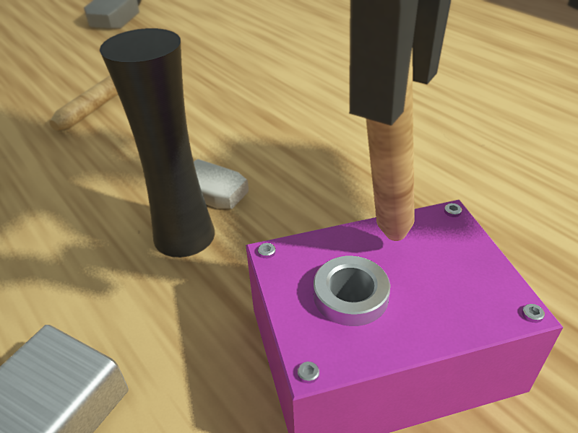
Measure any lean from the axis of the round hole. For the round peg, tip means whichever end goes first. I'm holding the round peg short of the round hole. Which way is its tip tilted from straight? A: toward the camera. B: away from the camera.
B

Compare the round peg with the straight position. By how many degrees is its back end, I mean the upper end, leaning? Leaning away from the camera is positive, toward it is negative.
-11°

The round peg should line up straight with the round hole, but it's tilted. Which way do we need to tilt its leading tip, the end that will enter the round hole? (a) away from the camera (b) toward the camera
b

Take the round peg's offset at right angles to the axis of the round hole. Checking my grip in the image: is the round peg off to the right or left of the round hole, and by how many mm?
Right, 10.7 mm

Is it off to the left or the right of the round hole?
right

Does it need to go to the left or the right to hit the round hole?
left

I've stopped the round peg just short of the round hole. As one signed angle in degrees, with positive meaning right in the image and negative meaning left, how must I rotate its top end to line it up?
7°

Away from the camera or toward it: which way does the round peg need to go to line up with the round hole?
toward

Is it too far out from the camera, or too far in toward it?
Too far out from the camera, 20.8 mm.

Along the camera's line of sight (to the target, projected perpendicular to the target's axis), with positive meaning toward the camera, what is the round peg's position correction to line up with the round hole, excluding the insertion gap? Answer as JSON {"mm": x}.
{"mm": 20.8}
